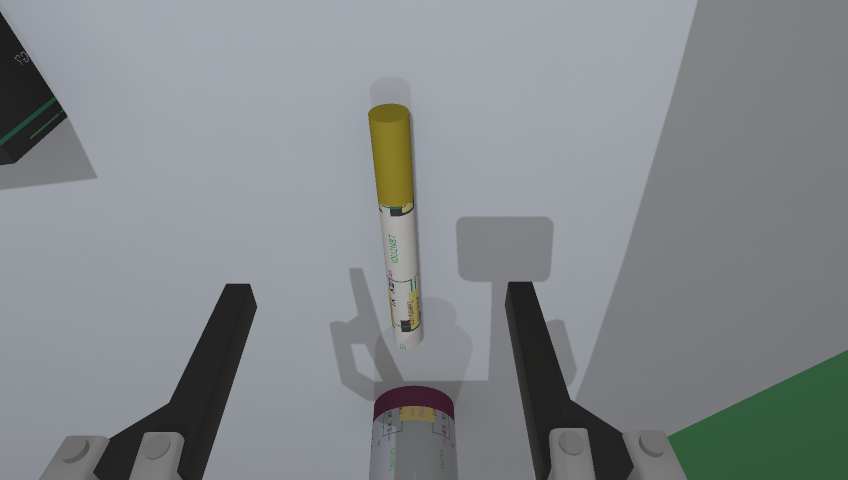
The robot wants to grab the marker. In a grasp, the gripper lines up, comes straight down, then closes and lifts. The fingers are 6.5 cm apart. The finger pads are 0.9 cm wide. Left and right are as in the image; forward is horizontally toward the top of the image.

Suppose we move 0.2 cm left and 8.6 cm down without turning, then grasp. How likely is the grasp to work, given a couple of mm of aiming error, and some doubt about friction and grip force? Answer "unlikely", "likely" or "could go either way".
unlikely
